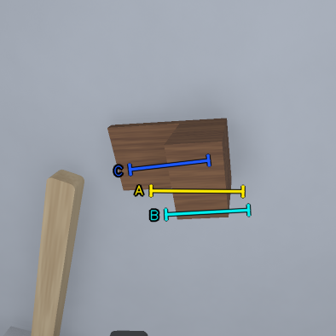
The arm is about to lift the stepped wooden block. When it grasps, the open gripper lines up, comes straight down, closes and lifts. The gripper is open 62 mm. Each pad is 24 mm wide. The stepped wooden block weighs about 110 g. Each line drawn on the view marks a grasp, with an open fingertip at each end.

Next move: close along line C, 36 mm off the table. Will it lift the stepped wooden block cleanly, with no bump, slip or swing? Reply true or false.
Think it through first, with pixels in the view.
Open fingertips: [130, 169] and [208, 160]
Way in: a finger hits the stepped wooden block at [209, 189].
Answer: false
